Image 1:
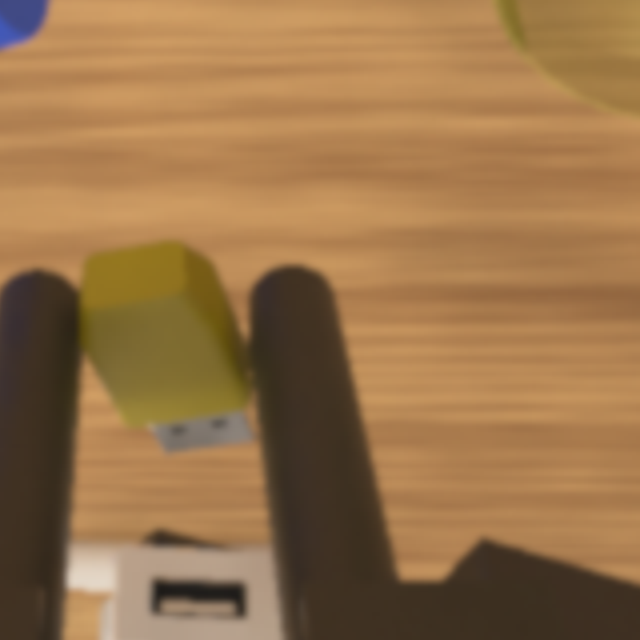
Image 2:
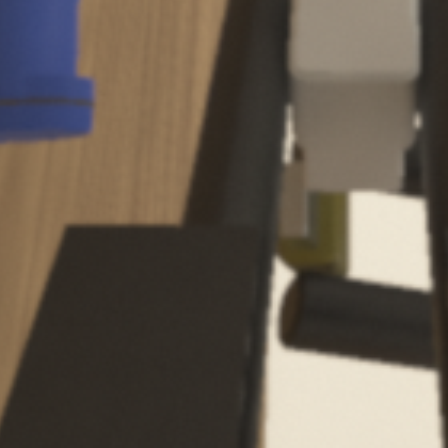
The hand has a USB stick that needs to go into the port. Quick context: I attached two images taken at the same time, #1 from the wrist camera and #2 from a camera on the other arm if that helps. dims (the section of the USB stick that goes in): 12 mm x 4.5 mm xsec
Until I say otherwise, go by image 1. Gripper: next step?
Swing the USB stick's rear end 17 deg right and 11 deg away from the camera, pivoting on its tip. Move the USB stick 0.1 cm right and 1.0 cm towards the camera. Then push it straight in.
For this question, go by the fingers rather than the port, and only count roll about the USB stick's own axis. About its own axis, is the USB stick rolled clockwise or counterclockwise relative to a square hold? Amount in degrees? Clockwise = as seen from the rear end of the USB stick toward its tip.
1 deg counterclockwise
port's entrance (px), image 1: (198, 598)
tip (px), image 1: (209, 432)
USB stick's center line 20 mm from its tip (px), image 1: (169, 349)
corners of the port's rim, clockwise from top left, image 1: (151, 578), (245, 583), (246, 618), (150, 613)
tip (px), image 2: (293, 197)
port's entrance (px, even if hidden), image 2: (353, 126)
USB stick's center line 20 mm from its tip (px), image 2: (314, 221)
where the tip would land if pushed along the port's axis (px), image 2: (290, 126)
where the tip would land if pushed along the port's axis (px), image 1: (198, 530)
